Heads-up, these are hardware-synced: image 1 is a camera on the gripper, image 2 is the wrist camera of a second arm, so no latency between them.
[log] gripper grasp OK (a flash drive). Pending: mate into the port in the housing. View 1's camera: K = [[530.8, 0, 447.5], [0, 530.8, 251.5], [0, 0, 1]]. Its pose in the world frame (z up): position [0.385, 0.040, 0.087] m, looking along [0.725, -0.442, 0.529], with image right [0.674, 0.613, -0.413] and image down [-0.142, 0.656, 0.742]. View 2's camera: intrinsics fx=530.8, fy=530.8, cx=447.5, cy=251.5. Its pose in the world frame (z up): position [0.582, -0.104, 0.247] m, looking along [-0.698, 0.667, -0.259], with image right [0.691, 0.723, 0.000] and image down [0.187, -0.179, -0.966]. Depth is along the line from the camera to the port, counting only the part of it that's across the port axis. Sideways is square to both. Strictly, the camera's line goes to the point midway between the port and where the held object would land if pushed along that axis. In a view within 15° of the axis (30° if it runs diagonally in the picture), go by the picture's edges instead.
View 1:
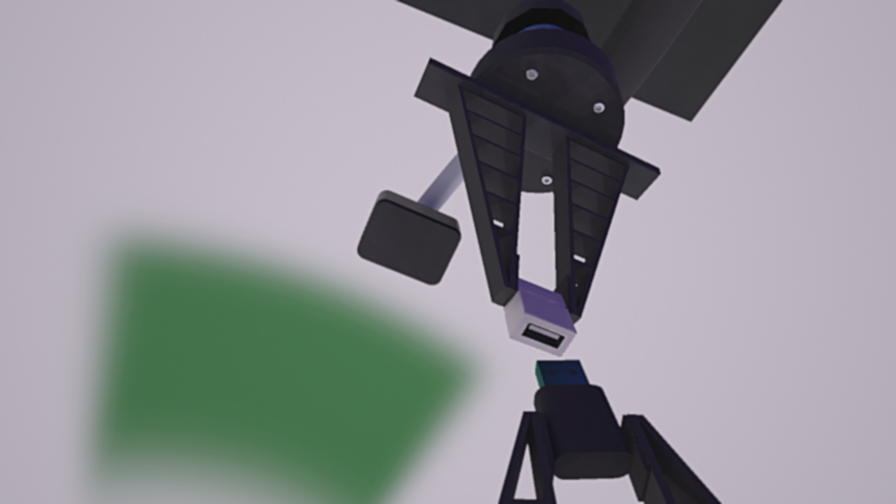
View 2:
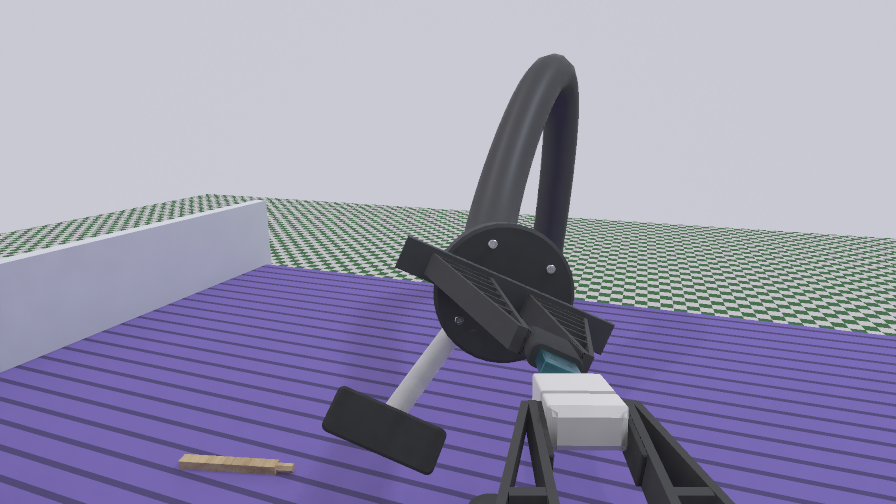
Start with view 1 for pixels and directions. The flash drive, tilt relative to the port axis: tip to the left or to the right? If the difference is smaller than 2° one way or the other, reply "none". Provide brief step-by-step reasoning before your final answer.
Tip at (557, 365)
30 mm back along its center line: (588, 452)
If it were straight, that would be at (584, 450)
The difference has a component of 3.1 px to the right
At about 4.57 px/mm, that's 3.1 / 4.57 = 0.7 mm
Its tail end leans asin(0.7 / 30) = 1° that way, so its tip points to the left
Answer: none

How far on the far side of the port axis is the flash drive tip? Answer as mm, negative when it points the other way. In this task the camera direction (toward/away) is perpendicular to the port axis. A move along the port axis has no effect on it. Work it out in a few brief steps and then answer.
View 1: tip at (557, 365), port at (543, 335)
View 2: tip at (561, 375), port at (566, 392)
Let g be the gap along the axis, d the offset away from view 1's camera, and s the offset to the right in view 1
s ≈ 1.1 mm
In view 1 it looks 8.7 mm out along the axis: 0.59 g + 0.81 d = 8.7
In view 2 it looks 1.2 mm across the axis (right is positive): 0.96 d + 0.27 s = 1.2
Solving: g = 13.5 mm, d = 0.9 mm
Answer: +0.9

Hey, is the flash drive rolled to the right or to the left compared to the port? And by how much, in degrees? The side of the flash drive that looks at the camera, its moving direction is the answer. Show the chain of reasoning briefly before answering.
Across its tip, its midline runs from (535, 366) to (578, 365)
Matched to the port, that would run from (537, 359) to (575, 372)
So it's rolled about 23° to the left
Answer: 23° left

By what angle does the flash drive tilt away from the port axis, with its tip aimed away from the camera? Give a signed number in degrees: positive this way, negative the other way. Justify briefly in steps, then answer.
If it were straight, the flash drive would be seen about 39° from end-on
It's seen about 41° from end-on
Its tail end leans 41 - 39 = 2° further from the camera, so its tip points nearer to the camera
Answer: -2

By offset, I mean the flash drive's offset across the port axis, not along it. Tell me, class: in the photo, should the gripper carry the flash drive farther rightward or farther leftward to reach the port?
It should carry it farther leftward.

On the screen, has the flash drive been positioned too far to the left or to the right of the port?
It has been positioned too far to the right.

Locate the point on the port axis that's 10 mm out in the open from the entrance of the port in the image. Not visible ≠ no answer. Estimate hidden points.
(549, 356)

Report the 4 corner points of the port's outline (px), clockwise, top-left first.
(528, 322), (565, 336), (557, 349), (520, 335)

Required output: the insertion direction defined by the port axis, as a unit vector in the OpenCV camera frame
[-0.02, -0.43, 0.90]

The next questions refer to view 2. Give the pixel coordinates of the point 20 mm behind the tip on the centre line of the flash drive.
(551, 355)

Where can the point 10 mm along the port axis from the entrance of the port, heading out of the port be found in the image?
(558, 379)

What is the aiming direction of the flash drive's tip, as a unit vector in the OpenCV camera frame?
[-0.05, 0.10, -0.99]

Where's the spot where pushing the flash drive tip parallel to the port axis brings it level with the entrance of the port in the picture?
(571, 392)

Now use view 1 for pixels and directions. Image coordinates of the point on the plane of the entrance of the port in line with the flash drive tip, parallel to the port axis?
(547, 337)

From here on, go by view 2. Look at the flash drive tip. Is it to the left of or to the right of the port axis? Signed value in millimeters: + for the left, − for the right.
-1.2

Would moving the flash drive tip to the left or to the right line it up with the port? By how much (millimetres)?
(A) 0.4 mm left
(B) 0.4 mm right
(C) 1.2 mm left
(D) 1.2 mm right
C
